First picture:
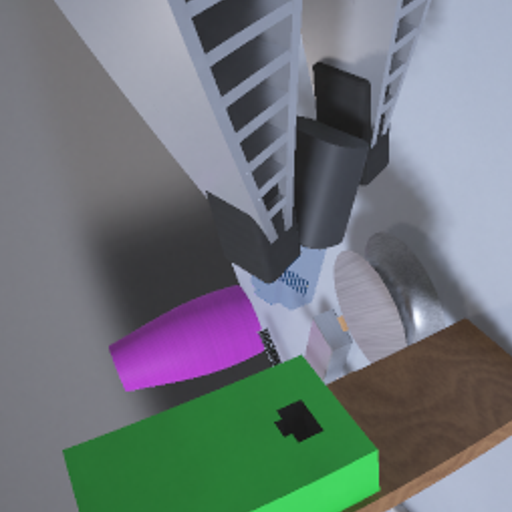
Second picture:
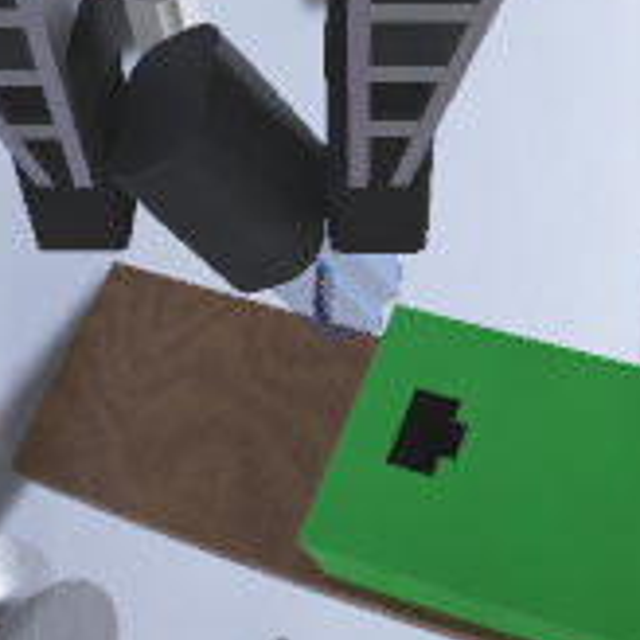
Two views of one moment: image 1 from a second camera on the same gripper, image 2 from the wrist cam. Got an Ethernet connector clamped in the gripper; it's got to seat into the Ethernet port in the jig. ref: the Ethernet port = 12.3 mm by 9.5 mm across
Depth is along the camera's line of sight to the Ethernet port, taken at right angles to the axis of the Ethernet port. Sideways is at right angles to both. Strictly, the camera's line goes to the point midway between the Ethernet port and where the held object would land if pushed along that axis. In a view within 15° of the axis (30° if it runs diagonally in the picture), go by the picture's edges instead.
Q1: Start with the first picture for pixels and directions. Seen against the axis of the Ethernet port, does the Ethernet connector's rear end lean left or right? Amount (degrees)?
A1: right, 19.7°
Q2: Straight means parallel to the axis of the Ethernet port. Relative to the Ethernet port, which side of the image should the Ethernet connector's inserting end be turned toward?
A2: Right
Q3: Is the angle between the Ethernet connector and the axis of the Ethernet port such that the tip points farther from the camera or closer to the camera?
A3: closer
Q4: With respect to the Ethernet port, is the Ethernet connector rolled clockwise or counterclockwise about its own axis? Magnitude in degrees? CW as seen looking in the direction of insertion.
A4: counterclockwise, 21.6°
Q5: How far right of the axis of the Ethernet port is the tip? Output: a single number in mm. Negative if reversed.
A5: 0.7
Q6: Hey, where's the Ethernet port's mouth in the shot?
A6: [299, 420]
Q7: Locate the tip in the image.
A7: [280, 293]
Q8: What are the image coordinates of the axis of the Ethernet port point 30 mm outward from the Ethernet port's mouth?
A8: [284, 334]
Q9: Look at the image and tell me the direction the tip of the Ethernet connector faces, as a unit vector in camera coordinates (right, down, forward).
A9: [-0.27, 0.91, 0.33]
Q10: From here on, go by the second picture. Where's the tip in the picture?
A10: [359, 294]
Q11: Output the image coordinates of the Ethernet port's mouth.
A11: [423, 431]
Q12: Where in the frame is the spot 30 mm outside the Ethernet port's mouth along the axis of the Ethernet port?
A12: [384, 340]
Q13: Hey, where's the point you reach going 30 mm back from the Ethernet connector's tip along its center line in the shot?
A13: [195, 130]
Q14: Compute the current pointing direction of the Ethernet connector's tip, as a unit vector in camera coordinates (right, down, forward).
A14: [0.52, 0.56, 0.64]
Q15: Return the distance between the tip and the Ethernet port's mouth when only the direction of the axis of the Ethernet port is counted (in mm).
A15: 41.3 mm
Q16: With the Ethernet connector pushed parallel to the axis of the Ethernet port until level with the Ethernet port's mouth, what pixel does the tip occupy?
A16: [419, 430]
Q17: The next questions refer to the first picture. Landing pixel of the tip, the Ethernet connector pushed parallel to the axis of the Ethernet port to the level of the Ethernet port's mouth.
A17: [302, 419]
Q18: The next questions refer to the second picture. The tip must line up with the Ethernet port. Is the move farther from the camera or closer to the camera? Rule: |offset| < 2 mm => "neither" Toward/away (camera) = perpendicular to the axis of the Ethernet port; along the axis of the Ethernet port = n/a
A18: neither
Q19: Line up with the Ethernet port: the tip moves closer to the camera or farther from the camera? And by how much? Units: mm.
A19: closer, 0.5 mm
